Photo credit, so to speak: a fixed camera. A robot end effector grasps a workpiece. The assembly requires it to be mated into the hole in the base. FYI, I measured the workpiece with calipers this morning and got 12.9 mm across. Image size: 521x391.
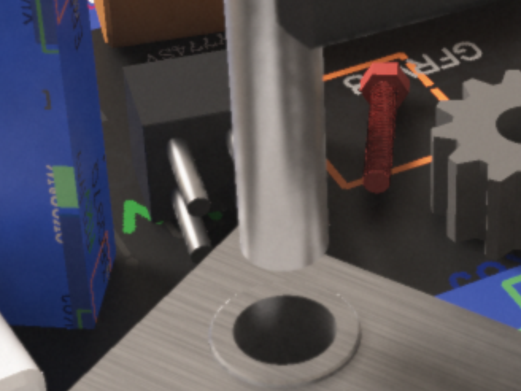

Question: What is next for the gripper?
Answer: It's lined up and straight, so push it straight in.

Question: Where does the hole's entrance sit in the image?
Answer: [284, 329]

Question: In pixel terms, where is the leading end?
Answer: [284, 242]

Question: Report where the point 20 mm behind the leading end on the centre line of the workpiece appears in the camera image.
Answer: [279, 132]

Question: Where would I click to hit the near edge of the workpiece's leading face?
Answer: [285, 271]

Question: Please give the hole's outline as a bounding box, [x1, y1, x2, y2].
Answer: [232, 295, 336, 365]

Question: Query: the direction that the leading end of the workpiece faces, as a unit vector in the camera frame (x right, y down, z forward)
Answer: [0.01, 0.80, 0.60]

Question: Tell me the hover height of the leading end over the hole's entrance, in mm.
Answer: 16.4

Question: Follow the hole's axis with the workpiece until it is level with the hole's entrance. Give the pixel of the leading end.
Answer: [288, 326]

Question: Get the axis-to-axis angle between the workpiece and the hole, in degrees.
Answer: 0
